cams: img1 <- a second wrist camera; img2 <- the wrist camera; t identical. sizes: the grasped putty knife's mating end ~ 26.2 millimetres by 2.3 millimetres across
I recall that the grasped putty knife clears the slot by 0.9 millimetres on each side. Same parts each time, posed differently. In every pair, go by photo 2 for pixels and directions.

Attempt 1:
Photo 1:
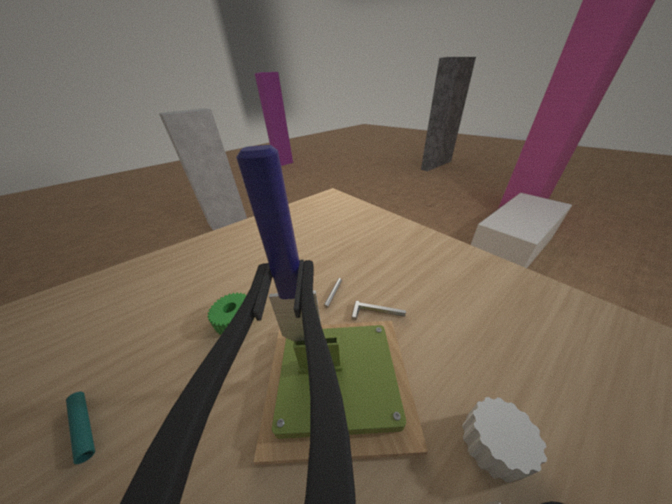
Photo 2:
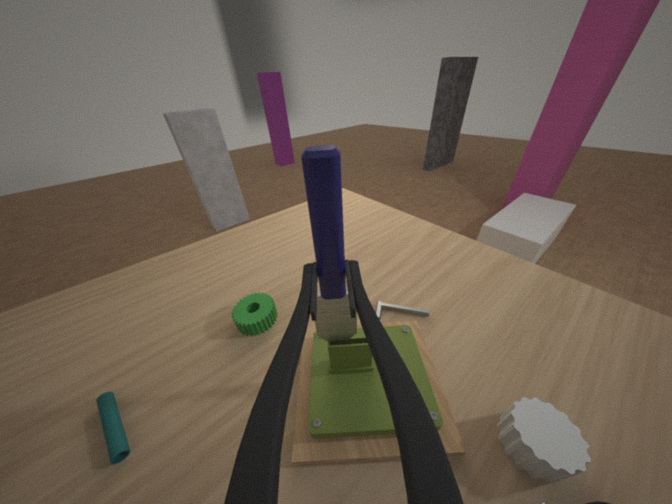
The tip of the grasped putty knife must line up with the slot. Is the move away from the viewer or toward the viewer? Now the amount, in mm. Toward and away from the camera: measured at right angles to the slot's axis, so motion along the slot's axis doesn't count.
1.7 mm toward

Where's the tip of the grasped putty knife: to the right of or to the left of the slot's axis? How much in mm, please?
8.3 mm left

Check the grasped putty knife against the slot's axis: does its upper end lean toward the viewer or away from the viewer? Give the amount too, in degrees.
0°

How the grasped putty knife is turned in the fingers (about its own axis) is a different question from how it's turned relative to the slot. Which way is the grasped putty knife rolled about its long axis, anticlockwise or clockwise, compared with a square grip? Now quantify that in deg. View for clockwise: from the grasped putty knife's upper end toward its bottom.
0°
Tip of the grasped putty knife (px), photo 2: [337, 339]

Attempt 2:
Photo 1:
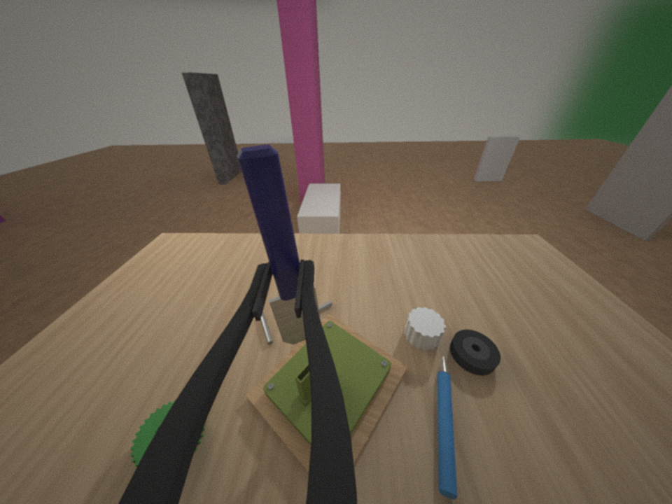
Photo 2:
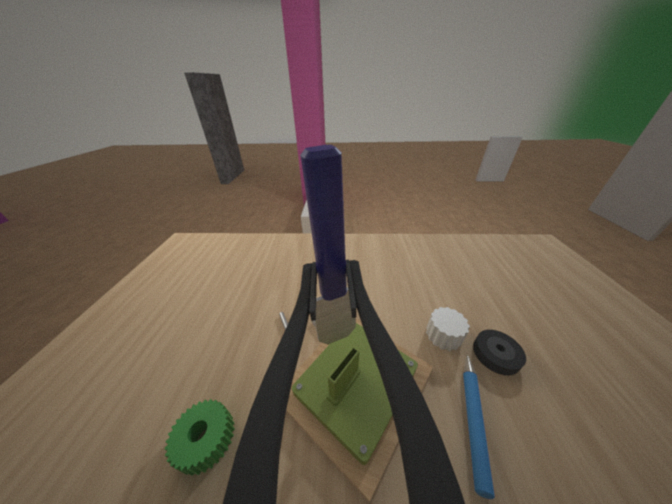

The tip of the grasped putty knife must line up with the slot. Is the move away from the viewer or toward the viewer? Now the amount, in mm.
3.6 mm toward

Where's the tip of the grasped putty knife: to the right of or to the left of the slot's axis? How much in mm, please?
4.5 mm left

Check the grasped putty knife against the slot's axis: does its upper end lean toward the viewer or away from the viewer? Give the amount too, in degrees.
0°

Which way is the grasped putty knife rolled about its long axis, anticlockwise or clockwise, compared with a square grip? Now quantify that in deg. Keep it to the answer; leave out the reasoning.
20° anticlockwise
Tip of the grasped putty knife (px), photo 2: [337, 339]

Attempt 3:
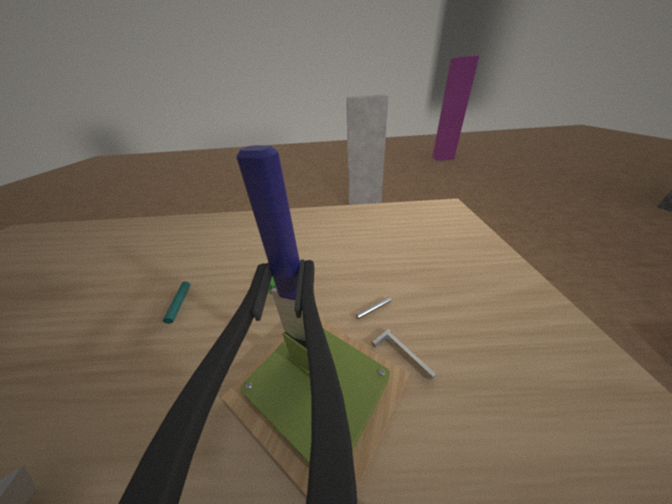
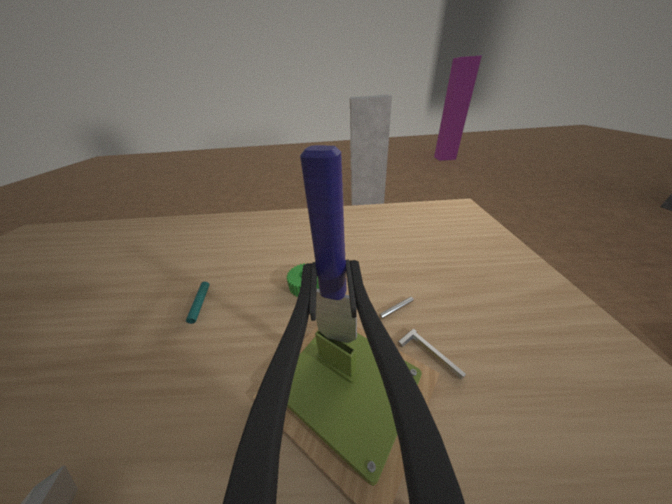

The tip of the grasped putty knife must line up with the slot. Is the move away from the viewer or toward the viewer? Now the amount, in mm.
0.6 mm toward

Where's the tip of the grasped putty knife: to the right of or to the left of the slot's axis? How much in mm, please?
2.1 mm right

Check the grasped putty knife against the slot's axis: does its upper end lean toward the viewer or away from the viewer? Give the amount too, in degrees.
0°

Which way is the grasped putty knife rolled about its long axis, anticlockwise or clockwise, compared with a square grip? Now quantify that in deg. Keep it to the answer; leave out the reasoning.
21° clockwise
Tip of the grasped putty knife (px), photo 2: [337, 339]

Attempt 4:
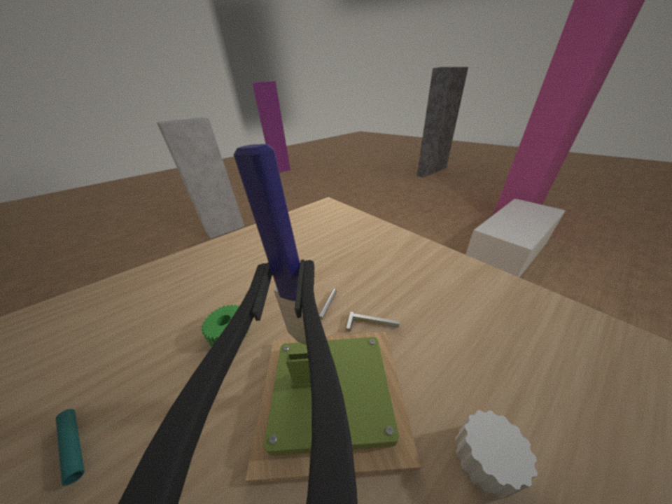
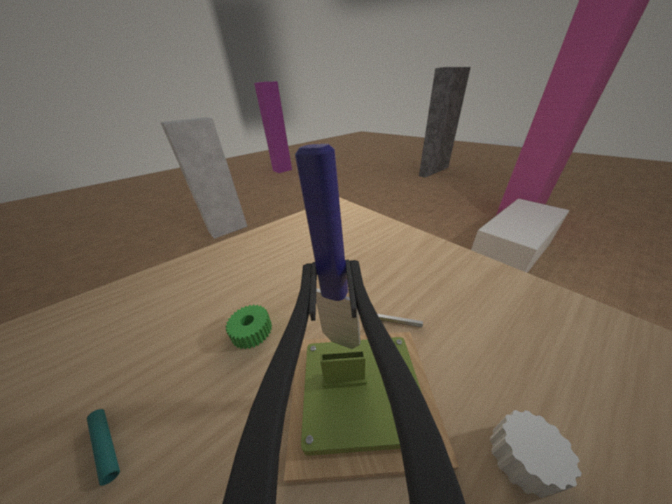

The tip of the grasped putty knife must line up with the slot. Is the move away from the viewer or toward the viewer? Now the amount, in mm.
2.7 mm toward

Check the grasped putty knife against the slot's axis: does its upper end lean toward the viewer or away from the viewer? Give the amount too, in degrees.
2° away

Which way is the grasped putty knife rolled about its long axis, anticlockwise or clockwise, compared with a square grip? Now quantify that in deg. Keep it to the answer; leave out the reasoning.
28° clockwise
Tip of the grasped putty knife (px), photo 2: [341, 344]

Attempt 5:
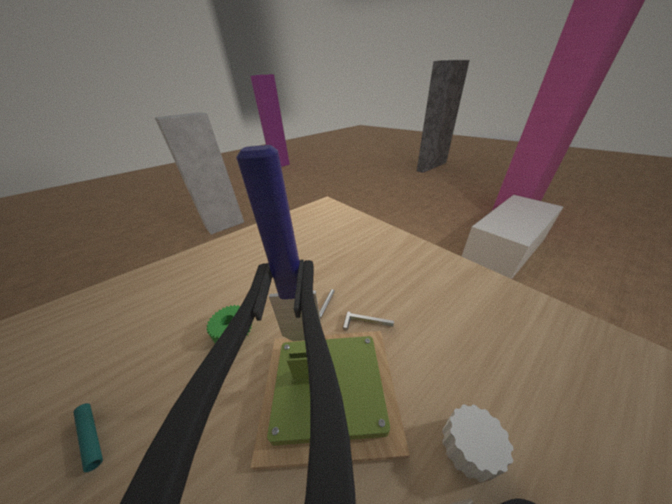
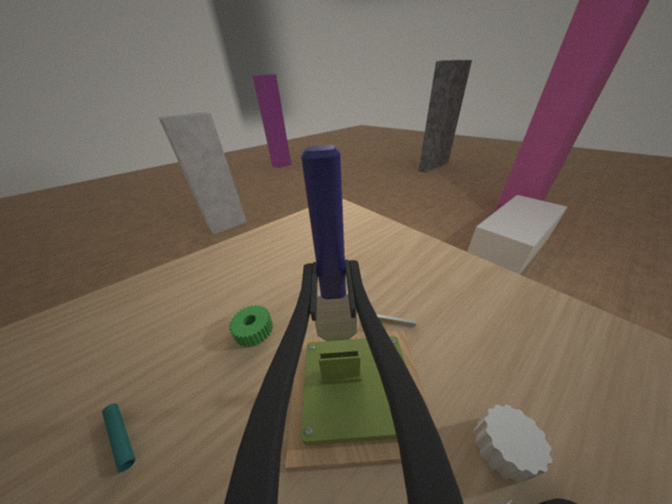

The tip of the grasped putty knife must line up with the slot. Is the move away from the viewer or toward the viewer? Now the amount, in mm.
0.0 mm

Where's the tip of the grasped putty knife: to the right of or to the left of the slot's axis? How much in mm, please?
0.0 mm

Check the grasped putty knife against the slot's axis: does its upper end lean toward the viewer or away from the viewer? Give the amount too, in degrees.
0°

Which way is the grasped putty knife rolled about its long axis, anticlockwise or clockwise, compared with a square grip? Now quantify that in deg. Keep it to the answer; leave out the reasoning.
0°
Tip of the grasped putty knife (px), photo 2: [337, 339]
